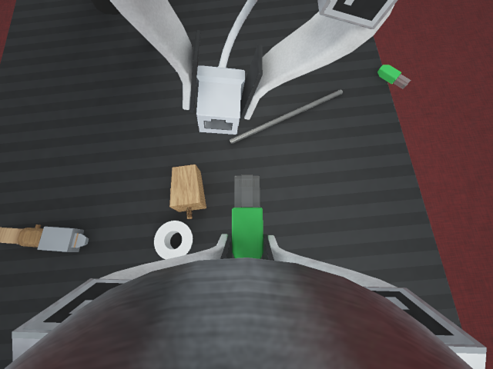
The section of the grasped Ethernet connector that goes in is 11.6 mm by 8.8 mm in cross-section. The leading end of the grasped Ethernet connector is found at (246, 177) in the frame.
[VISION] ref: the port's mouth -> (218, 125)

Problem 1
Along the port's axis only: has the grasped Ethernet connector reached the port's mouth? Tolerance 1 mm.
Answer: No

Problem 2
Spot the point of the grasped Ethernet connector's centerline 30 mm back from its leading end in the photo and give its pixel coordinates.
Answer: (247, 242)

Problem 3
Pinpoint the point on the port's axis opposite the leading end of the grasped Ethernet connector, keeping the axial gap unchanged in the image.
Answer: (215, 171)

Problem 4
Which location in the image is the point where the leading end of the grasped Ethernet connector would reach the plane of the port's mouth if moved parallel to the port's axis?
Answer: (248, 133)

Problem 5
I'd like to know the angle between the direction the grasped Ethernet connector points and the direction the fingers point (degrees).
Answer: 75°

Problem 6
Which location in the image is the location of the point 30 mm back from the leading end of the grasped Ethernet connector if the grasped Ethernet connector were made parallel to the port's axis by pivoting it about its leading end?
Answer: (245, 242)

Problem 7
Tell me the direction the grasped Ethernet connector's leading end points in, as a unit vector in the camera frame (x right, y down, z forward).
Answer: [-0.01, -0.98, 0.20]

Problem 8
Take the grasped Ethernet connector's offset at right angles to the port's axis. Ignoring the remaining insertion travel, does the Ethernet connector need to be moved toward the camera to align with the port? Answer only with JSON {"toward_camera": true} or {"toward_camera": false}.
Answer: {"toward_camera": true}

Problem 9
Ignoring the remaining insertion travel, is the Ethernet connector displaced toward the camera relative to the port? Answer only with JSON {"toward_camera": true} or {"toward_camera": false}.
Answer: {"toward_camera": false}

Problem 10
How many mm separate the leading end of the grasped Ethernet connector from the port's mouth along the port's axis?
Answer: 22.1 mm

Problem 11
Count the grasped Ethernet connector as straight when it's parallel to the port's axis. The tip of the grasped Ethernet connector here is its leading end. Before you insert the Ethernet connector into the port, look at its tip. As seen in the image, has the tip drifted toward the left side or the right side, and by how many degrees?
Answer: The left side, 2 degrees

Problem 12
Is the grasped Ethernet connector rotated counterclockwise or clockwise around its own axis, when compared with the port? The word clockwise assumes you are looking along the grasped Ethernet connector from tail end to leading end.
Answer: Counterclockwise
